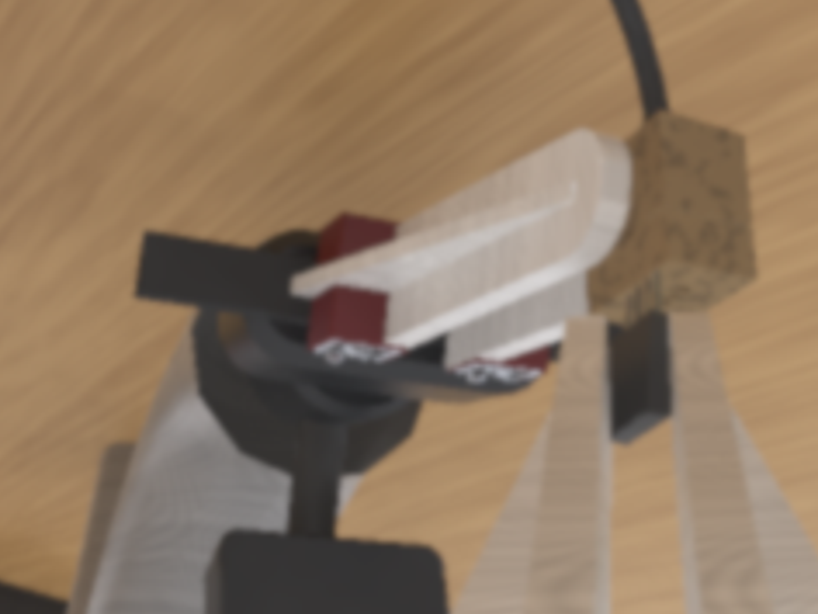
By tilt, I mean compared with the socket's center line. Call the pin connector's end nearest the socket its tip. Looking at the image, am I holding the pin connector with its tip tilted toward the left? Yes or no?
No
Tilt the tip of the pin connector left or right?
Left
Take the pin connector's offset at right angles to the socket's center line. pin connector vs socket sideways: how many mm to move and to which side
4 mm, right
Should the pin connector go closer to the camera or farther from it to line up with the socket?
Farther
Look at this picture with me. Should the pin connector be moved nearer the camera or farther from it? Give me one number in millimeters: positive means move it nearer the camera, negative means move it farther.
-8 mm
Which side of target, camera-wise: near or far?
Near.
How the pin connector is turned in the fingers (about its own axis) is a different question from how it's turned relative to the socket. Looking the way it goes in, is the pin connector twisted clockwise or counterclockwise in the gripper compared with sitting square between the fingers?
It's twisted clockwise in the gripper.
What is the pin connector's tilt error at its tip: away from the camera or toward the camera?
The tip is off by 8° away from the camera.
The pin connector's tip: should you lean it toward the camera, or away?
toward
